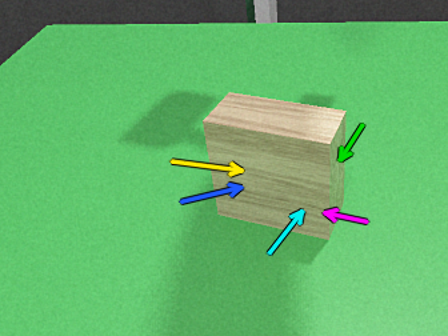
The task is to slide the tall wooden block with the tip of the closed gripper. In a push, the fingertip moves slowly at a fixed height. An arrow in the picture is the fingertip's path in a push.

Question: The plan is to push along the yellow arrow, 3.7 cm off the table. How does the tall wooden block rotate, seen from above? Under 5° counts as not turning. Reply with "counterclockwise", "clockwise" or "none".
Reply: counterclockwise
